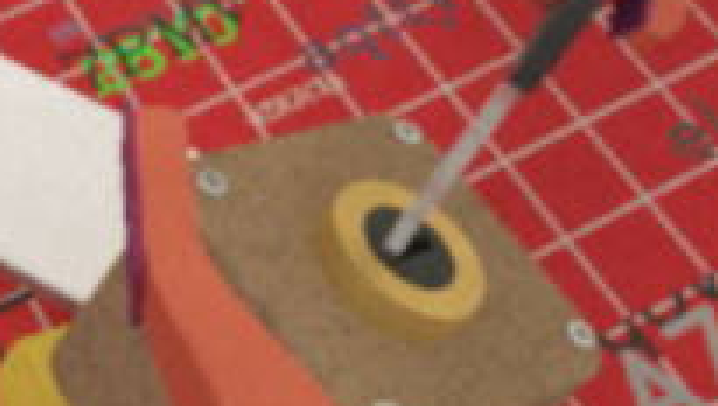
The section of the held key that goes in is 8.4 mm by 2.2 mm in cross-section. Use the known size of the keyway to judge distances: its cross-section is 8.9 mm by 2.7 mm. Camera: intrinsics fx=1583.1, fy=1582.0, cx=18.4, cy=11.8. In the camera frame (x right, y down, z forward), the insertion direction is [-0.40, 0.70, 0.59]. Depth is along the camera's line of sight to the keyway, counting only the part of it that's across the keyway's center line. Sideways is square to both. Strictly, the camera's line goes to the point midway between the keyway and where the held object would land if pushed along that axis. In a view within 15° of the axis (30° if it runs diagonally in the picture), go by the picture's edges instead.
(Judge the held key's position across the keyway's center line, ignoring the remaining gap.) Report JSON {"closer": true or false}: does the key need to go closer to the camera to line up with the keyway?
{"closer": false}
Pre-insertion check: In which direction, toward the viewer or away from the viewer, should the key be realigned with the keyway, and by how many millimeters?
Away from the viewer, 4 mm
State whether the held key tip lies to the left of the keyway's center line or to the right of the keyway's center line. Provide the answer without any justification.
left
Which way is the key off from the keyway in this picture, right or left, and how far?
Left, 2 mm
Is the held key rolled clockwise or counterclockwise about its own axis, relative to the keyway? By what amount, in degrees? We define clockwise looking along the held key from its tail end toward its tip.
24.9 degrees counterclockwise
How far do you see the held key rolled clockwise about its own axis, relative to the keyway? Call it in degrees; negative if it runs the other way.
-24.9
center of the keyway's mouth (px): (409, 247)
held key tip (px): (388, 249)
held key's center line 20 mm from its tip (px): (467, 145)
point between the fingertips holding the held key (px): (593, 17)
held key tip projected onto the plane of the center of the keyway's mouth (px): (387, 250)
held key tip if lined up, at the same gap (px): (410, 246)
